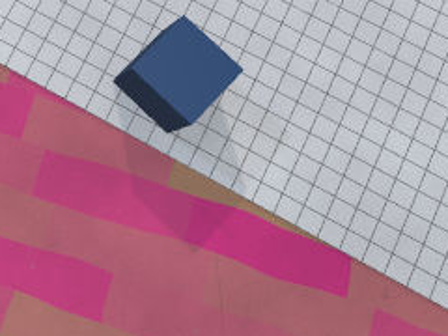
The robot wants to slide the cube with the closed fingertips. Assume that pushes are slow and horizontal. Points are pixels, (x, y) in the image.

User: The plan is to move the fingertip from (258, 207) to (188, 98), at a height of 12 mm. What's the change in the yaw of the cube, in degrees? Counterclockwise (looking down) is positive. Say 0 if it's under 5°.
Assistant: 0
